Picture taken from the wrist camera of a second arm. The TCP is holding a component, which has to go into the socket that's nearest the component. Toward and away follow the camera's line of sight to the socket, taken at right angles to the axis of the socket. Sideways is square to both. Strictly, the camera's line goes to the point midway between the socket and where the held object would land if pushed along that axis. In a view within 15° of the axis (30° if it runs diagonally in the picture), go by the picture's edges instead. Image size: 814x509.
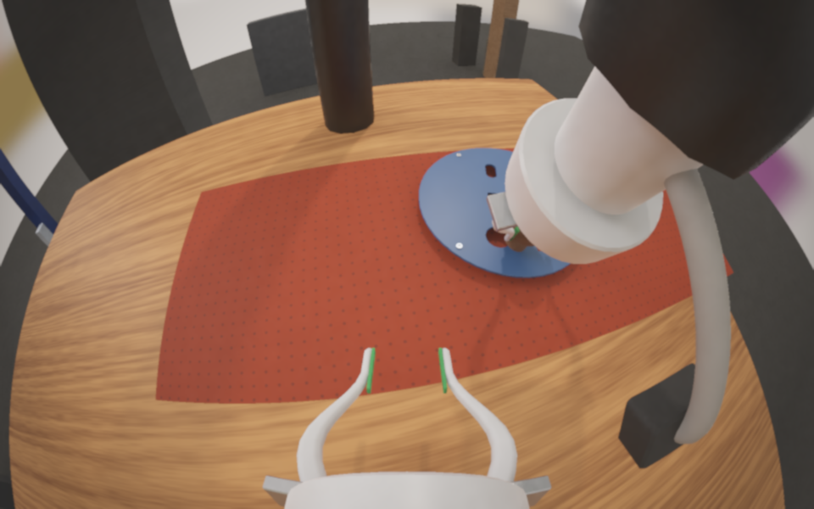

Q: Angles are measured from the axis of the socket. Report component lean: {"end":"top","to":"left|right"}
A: {"end":"top","to":"right"}
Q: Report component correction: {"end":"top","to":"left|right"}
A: {"end":"top","to":"left"}
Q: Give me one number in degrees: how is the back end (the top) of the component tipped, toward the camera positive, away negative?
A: -12°
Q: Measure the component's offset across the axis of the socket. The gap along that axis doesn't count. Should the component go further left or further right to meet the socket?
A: left
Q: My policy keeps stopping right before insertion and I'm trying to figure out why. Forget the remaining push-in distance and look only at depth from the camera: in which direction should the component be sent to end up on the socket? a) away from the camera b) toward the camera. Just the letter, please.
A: a
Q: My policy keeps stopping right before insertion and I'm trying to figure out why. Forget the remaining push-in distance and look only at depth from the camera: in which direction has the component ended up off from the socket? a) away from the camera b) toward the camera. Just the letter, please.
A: b
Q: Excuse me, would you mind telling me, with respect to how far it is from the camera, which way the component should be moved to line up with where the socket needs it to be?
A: Farther from the camera
